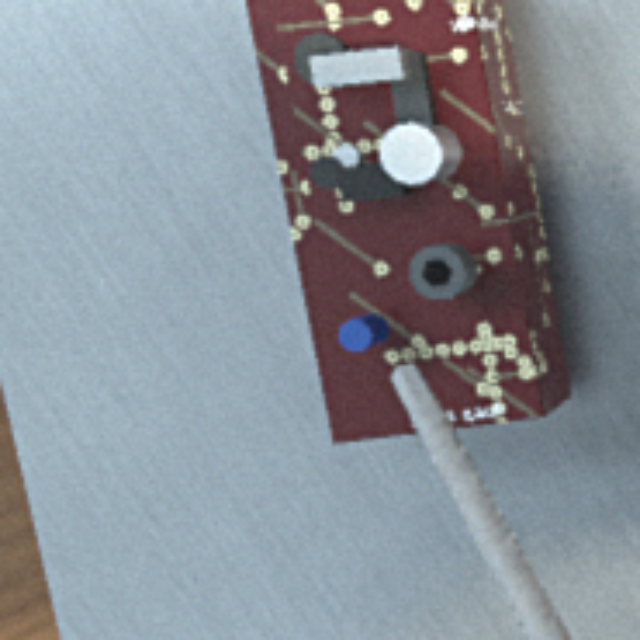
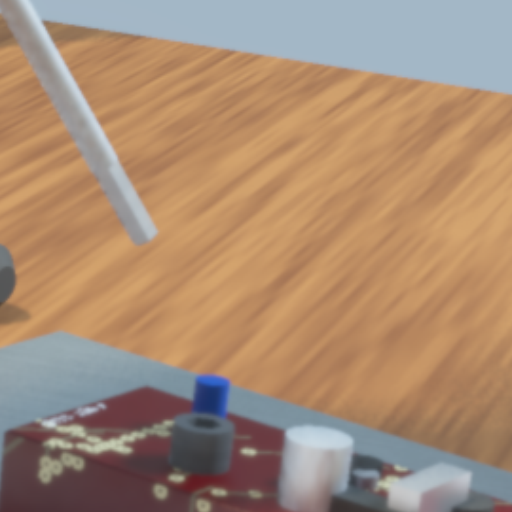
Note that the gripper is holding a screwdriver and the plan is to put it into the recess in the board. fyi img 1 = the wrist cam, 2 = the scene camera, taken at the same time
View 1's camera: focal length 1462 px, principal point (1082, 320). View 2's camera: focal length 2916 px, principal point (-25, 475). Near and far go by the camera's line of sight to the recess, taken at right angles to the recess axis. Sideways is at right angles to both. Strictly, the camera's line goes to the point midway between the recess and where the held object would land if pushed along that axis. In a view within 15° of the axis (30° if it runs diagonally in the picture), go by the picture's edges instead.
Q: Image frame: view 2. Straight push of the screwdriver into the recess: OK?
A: No. Swing the screwdriver's tail end 32° right and 13° away from the camera, pivoting on its tip. Turn it 6° counterclockwise, as seen from its tail end. Move the screwdriver 8.7 mm right and 4.2 mm towards the camera. Then push it straight in.
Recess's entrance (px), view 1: (437, 273)
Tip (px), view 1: (406, 375)
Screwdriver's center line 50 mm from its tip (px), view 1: (536, 614)
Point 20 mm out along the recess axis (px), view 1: (375, 294)
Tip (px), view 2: (145, 238)
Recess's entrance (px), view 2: (204, 423)
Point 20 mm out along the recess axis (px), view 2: (225, 249)
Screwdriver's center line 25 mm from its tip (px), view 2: (39, 49)
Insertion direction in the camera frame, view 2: [-0.09, 0.94, 0.34]
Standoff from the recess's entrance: 19.1 mm
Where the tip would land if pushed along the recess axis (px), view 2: (127, 402)
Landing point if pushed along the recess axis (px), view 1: (461, 347)
